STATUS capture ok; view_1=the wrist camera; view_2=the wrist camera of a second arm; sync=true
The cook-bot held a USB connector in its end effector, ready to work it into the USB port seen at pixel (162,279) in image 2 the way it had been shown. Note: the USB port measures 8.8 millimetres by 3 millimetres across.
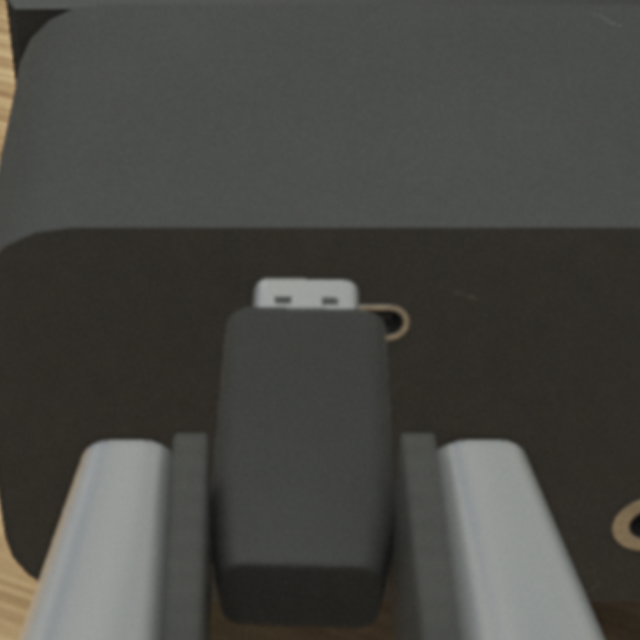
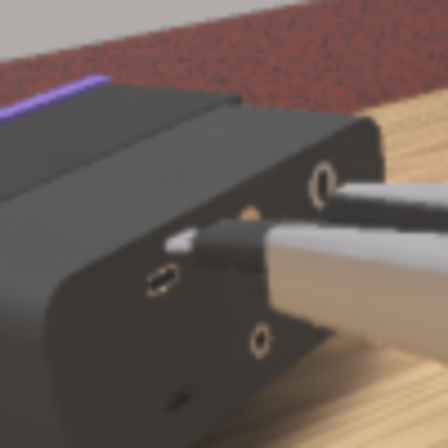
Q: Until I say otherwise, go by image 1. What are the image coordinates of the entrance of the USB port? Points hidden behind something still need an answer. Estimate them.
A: [354, 322]

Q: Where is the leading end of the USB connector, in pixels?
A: [306, 291]

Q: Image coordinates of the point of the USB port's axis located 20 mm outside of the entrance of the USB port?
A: [366, 478]

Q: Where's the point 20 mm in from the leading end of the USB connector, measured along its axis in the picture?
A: [303, 443]

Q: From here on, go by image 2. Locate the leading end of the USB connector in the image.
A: [179, 242]

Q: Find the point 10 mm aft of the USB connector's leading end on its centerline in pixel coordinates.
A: [223, 244]

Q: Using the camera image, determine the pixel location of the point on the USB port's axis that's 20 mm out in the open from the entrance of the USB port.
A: [250, 294]

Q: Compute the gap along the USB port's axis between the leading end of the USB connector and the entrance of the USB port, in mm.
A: 9.1

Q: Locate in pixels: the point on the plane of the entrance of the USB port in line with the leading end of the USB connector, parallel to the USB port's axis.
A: [139, 236]

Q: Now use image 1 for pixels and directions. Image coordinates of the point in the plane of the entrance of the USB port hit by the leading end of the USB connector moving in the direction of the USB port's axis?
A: [303, 226]

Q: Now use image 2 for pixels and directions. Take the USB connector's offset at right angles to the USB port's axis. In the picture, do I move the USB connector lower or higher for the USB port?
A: Move it lower in the picture.

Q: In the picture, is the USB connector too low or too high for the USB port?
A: It's too high in the picture.

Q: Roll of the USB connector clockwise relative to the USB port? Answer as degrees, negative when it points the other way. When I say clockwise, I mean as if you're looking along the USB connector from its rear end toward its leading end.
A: 0

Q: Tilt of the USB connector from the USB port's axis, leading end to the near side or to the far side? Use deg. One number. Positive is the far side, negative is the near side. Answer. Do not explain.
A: +4

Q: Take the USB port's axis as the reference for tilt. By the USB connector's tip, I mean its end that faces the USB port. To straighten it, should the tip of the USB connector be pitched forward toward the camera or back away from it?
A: The tip should be pitched forward toward the camera.

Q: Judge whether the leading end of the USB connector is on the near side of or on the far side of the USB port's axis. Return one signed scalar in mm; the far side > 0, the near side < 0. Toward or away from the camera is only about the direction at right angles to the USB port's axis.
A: -8.5

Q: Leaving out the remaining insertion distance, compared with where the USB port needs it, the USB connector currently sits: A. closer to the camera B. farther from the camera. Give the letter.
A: A

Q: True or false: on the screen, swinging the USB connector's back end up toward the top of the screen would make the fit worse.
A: True

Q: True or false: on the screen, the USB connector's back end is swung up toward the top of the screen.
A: True
